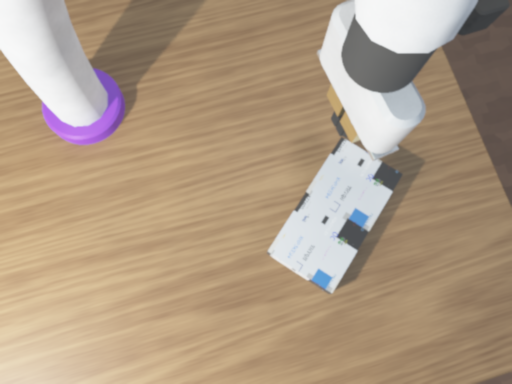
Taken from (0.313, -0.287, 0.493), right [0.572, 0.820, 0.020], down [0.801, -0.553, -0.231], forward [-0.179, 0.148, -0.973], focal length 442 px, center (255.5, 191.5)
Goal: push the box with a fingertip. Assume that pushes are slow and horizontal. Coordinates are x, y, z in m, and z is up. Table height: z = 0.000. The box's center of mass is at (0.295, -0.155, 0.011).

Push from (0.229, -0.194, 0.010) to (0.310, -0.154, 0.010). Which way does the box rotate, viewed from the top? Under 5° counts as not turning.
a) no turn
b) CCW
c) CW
b
